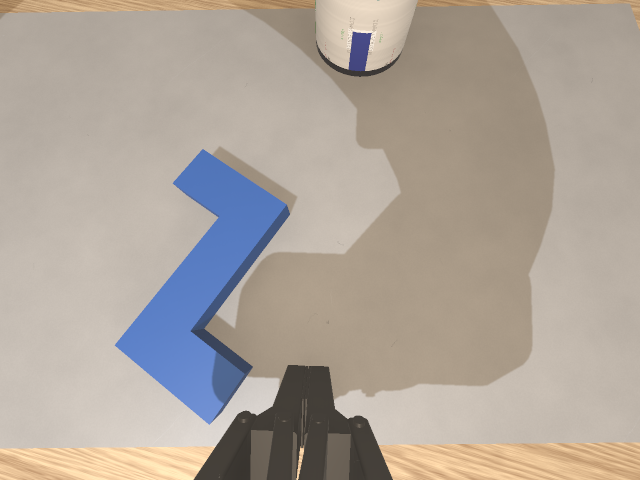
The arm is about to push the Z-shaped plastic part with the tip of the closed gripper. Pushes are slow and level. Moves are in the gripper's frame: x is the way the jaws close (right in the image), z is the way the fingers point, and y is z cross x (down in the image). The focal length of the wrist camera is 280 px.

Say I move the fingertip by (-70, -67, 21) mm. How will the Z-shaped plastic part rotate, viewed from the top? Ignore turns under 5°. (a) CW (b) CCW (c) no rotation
c

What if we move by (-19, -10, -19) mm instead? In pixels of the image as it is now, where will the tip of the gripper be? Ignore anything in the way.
(265, 387)
